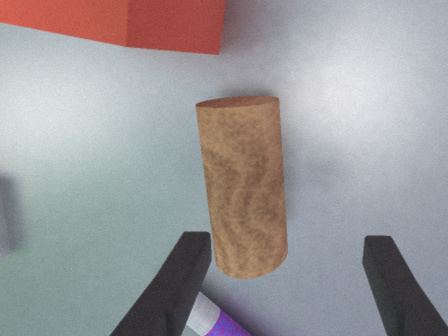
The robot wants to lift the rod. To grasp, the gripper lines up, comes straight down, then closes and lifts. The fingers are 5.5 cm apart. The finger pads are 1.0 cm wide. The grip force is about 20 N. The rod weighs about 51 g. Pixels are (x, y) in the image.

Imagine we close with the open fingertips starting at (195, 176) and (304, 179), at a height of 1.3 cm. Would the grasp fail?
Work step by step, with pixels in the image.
Way in: clear.
The fingers overlap it by 2.4 cm from their tips.
Width at the pads: 3.7 cm
Once gripped, the pads press on it head-on.
Weight: about 51 g
Center of mass: (245, 181), 0.1 cm horizontally from the middle of where it's gripped
The pads can hold that.
Answer: No
